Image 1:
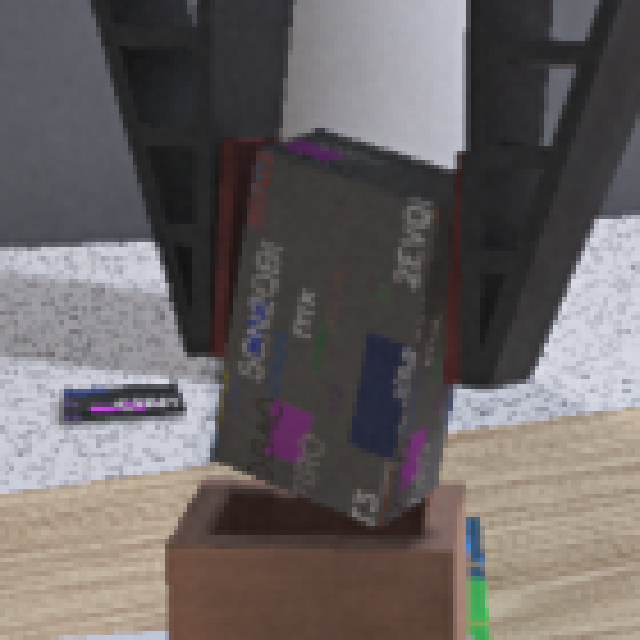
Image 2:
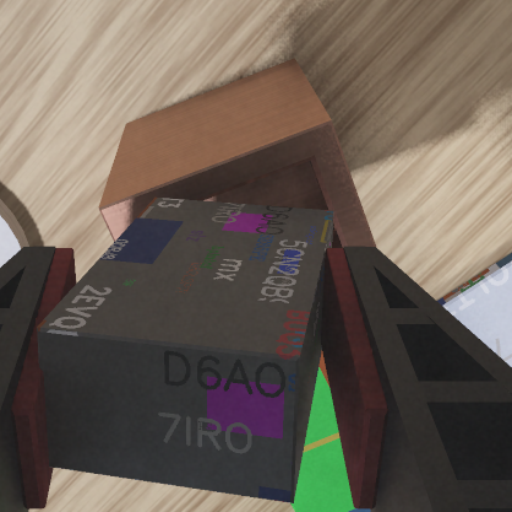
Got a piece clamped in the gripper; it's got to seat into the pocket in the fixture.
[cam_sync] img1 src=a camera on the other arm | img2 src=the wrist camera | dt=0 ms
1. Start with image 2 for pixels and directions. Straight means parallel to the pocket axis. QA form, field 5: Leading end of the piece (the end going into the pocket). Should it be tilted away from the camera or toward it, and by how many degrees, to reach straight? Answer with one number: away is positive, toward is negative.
-4°

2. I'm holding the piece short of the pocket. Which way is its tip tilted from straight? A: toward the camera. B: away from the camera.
B

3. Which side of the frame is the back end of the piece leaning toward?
Left

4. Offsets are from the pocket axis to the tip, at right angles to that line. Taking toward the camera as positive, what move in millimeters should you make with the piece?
-1 mm

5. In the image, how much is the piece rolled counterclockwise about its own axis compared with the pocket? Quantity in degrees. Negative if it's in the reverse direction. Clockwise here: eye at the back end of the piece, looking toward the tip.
-22

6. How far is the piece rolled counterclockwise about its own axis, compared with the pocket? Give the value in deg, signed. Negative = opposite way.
-22
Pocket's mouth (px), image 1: [321, 511]
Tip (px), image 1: [323, 475]
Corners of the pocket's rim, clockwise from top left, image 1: [230, 489], [428, 492], [418, 535], [208, 531]
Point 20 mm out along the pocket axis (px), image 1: [317, 378]
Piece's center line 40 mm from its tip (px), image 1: [367, 218]
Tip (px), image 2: [241, 255]
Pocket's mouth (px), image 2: [245, 244]
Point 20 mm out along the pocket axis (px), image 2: [252, 298]
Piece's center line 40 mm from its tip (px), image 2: [181, 379]
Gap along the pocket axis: 6 mm
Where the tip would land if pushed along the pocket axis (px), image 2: [240, 241]
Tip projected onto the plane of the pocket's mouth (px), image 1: [324, 513]
